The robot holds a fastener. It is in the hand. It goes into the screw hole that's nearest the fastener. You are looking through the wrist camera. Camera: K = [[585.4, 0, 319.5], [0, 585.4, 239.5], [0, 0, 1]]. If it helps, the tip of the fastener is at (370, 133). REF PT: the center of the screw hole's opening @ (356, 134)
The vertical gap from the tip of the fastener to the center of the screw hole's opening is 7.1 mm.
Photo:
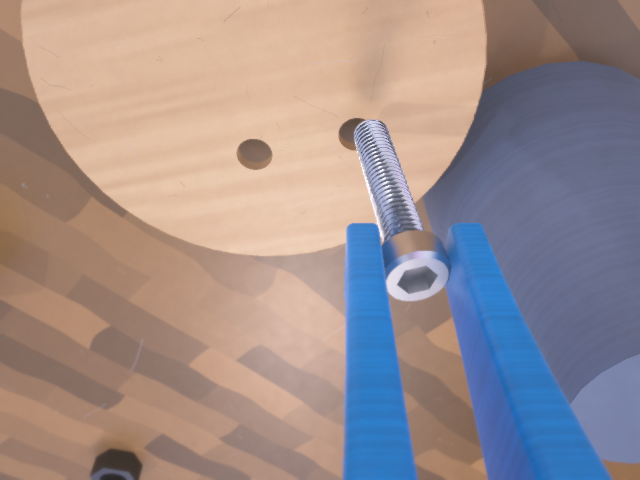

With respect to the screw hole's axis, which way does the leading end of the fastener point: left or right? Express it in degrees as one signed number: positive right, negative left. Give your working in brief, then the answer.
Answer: Leading end at (370, 133)
30 mm back along its center line: (398, 221)
If it were straight, that would be at (381, 211)
The difference has a component of 16.2 px right
At about 5.38 px/mm, that's 16.2 / 5.38 = 3.0 mm
Its back end leans asin(3.0 / 30) = 6° that way, so its leading end points left
So: -6
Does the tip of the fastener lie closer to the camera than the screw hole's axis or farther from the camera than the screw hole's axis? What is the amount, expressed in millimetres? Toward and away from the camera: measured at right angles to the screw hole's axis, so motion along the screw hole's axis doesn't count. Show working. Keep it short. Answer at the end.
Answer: Leading end at (370, 133), screw hole at (356, 134)
Gap along the axis ≈ 7.1 mm
Pushed straight in, it lands at (368, 118)
Its miss has a component of 14.3 px closer to the camera
Scale that way ≈ 3.78 px/mm
Offset = 14.3 / 3.78 = 3.8 mm
So: 3.8 mm closer
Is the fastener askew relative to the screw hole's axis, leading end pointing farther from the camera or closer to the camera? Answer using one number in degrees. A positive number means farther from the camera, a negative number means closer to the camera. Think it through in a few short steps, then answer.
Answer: If it were straight, the fastener would be seen about 29° from end-on
It's seen about 35° from end-on
Its back end leans 35 - 29 = 6° farther from the camera, so its leading end points closer to the camera
So: -6
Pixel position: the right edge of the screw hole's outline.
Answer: (374, 132)
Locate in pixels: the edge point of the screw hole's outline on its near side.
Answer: (354, 118)
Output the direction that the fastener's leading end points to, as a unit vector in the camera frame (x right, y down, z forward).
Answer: [-0.11, -0.68, 0.72]
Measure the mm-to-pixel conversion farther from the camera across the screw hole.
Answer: 3.7
